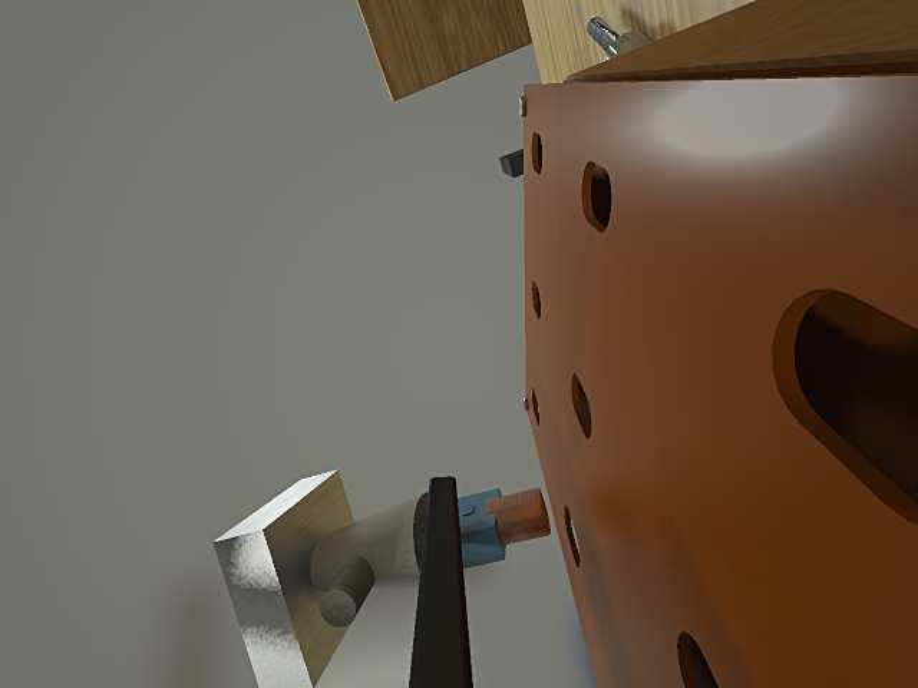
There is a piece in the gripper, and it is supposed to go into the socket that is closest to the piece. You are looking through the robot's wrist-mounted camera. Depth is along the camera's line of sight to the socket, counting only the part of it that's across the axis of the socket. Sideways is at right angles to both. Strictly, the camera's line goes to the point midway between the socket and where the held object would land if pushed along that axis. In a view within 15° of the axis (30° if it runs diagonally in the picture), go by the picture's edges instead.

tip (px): [545, 510]
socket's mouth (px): [571, 535]
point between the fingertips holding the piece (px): [445, 512]
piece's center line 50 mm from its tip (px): [364, 552]
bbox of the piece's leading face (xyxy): [539, 488, 551, 533]
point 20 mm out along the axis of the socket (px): [495, 540]
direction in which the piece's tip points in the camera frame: [0.94, -0.29, -0.18]
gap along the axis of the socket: 7.2 mm
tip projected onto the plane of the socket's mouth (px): [573, 508]

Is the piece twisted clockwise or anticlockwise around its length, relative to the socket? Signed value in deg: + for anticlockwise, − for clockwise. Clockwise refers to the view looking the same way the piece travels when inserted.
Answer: 29

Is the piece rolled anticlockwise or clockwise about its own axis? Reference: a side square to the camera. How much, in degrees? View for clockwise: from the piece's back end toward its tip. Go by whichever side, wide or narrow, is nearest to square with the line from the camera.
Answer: clockwise, 23°

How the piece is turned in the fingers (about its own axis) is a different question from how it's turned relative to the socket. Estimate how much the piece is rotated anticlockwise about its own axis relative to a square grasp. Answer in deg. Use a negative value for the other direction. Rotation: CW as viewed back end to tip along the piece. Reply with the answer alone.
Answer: 29

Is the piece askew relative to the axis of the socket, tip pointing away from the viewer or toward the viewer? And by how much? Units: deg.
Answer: toward, 12°

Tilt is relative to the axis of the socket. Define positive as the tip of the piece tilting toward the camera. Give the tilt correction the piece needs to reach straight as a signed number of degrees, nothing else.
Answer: -12

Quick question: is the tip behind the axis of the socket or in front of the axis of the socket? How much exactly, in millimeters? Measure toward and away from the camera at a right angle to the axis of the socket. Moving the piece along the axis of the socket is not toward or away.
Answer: in front, 8.9 mm
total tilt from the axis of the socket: 14°
